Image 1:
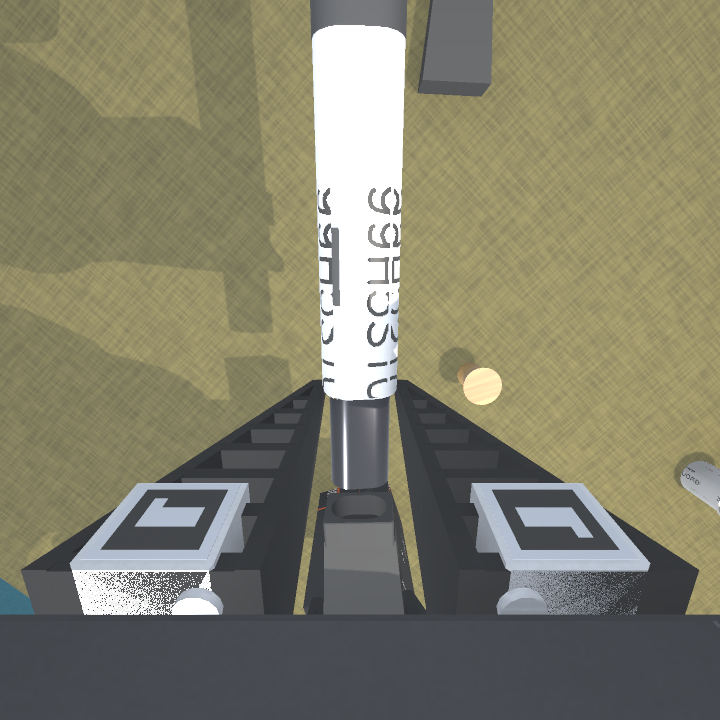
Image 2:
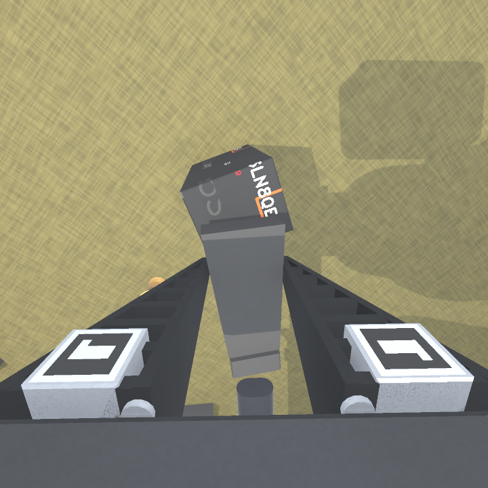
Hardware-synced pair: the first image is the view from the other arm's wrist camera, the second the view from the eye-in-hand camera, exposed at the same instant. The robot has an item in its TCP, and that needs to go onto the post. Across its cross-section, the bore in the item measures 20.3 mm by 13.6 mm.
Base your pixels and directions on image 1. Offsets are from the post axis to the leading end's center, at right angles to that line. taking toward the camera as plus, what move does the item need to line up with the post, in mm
+3 mm
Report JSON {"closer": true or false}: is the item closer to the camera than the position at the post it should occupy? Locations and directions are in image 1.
{"closer": false}
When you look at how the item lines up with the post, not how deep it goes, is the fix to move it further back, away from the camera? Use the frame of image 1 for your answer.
No
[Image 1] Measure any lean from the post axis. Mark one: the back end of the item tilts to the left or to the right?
right
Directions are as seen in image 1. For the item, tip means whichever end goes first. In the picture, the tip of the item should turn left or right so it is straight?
right
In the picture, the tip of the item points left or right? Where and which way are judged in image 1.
left
